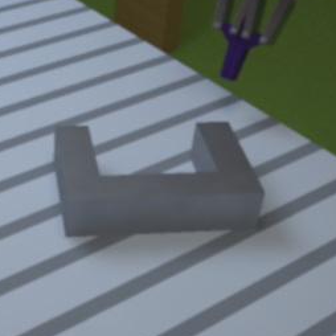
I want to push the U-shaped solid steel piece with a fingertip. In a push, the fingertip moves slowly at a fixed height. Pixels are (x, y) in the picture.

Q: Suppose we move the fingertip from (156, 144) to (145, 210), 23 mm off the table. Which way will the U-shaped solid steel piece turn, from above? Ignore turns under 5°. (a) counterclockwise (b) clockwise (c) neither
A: c

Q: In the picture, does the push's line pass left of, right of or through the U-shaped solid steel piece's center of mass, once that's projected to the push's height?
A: Through it

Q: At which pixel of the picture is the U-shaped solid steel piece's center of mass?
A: (154, 184)
